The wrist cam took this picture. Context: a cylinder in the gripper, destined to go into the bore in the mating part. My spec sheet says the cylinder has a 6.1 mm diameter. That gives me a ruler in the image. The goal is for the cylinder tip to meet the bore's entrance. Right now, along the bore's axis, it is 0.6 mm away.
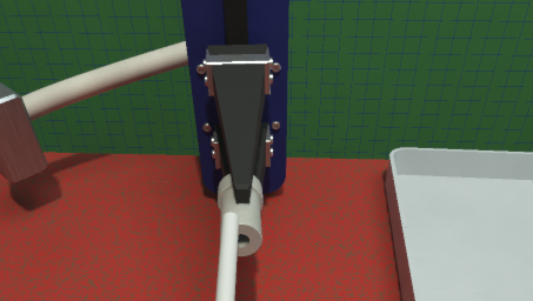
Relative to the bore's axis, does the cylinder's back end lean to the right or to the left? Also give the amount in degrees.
left, 3°

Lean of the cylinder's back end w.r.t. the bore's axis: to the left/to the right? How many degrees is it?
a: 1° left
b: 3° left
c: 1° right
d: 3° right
b

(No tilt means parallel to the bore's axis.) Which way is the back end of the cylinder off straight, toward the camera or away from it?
Away from the camera, by 11°.

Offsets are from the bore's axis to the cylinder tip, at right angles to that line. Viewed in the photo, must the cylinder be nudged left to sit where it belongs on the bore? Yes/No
No

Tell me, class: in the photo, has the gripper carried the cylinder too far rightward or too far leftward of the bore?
It has carried it too far leftward.

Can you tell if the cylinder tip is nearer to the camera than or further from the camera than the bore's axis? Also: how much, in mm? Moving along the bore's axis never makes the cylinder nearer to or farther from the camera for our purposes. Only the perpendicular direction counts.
nearer, 11 mm
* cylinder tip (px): [230, 216]
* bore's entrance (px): [241, 240]
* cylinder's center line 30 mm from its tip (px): [226, 283]
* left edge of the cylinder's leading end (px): [224, 216]
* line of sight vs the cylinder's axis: 46°
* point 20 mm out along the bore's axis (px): [241, 276]
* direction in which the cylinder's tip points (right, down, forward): [-0.01, -0.77, 0.63]
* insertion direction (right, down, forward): [-0.07, -0.63, 0.77]
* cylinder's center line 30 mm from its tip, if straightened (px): [230, 271]
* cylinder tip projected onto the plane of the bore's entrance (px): [230, 215]
